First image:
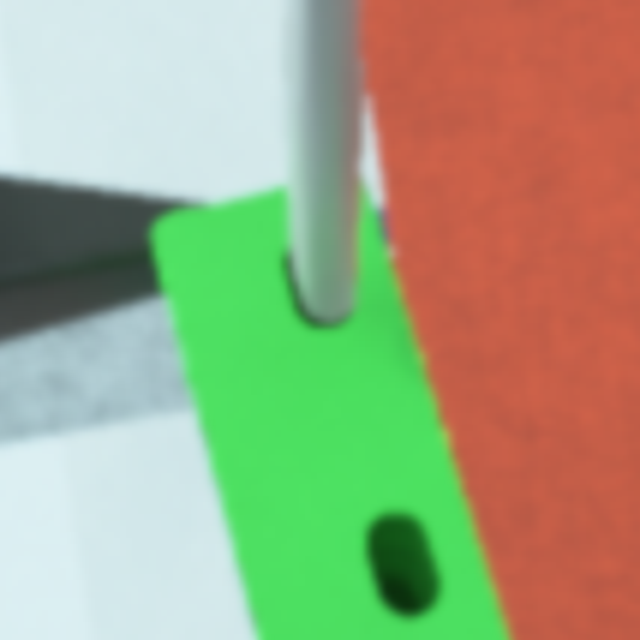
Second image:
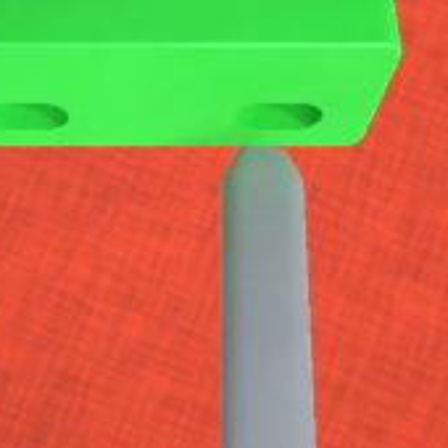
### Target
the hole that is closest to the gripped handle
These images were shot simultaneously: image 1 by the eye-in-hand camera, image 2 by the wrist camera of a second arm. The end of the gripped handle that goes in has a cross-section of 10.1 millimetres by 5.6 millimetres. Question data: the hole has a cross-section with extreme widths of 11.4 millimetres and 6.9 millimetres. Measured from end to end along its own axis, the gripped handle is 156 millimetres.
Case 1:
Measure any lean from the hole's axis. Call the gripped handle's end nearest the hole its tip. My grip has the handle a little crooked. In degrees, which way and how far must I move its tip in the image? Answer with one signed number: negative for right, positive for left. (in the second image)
3°

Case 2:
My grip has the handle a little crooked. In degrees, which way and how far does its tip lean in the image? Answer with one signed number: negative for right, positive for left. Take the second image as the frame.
-3°

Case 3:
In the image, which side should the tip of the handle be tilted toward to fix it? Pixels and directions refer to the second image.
Left

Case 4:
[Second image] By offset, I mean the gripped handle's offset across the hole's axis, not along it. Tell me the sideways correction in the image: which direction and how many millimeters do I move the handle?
Right, 2.4 mm
